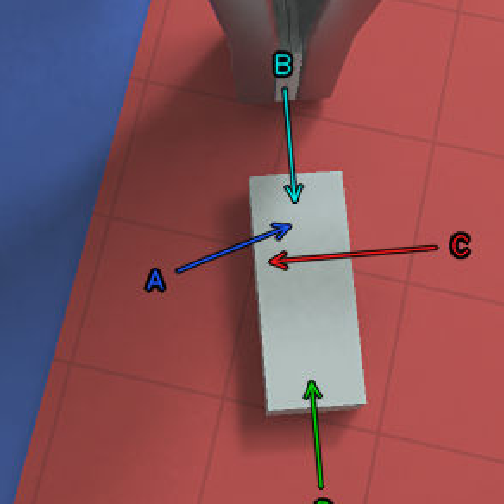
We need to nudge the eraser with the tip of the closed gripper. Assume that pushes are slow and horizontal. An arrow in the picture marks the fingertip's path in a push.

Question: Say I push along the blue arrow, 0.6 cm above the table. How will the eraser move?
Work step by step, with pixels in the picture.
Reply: The push goes from (177, 270) to (288, 226).
In the picture, it goes mostly right.
The center of mass is at (304, 292).
The push's line passes above the center of mass.
Pushing right, above the center of mass, turns it clockwise.
Answer: It slides, and turns clockwise by about 30° (seen from above).
